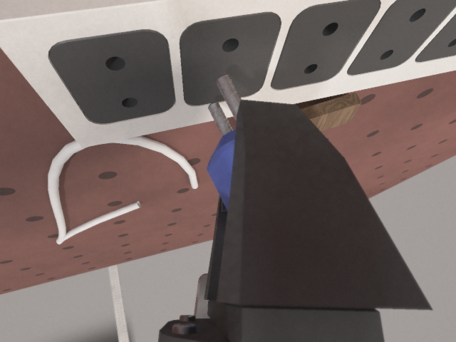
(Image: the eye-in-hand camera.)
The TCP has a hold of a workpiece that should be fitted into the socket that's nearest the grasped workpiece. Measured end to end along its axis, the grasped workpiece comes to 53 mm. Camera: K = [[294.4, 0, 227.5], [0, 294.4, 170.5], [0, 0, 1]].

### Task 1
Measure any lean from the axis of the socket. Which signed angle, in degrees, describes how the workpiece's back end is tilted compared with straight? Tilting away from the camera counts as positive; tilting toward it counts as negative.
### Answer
+16°
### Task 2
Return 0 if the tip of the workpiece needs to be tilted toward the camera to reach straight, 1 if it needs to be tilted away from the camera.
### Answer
1
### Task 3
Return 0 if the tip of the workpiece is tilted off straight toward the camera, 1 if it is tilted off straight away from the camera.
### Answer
0
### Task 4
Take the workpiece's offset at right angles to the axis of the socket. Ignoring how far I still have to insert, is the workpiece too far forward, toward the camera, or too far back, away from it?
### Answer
It's too far forward.
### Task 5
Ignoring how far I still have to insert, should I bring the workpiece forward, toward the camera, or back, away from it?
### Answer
I should bring it back.
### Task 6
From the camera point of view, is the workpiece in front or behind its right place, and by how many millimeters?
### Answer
In front, 2 mm
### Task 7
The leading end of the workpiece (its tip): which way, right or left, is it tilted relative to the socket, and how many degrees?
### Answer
Left, 8°
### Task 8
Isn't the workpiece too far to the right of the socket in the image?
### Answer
No
